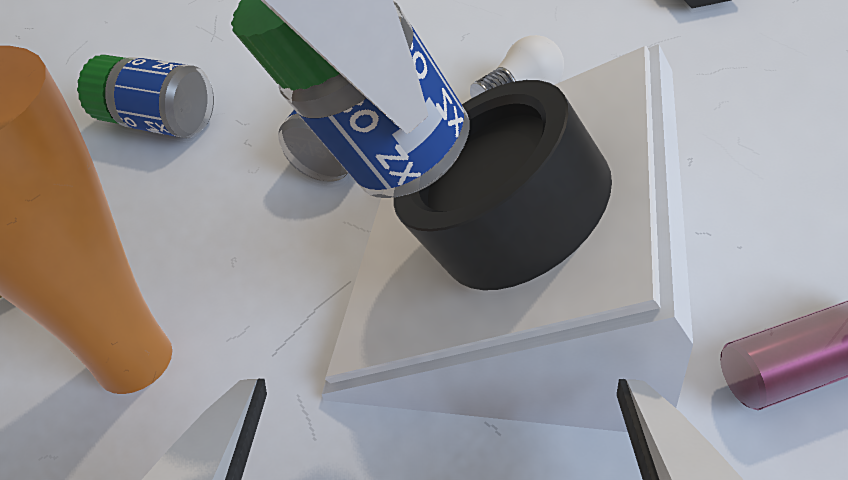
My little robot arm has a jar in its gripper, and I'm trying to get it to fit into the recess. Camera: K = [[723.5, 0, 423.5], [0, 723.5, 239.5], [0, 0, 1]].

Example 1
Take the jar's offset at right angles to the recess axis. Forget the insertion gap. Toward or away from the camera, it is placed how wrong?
Too much toward the camera
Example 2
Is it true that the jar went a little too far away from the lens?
No
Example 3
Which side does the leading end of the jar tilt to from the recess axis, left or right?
left
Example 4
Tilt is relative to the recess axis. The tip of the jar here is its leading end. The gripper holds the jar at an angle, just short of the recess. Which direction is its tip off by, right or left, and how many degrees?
Left, 3 degrees
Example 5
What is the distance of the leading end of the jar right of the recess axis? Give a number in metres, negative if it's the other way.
-0.010
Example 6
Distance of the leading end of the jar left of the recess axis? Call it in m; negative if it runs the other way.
0.010
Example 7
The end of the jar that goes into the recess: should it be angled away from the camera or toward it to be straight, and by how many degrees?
Toward the camera, 8°
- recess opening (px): (474, 150)
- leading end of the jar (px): (416, 153)
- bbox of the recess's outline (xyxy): [415, 98, 539, 206]
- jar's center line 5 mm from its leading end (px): (404, 137)
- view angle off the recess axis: 60 deg
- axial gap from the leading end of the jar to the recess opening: 0.016 m
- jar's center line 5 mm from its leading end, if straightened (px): (402, 136)
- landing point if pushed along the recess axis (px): (458, 203)
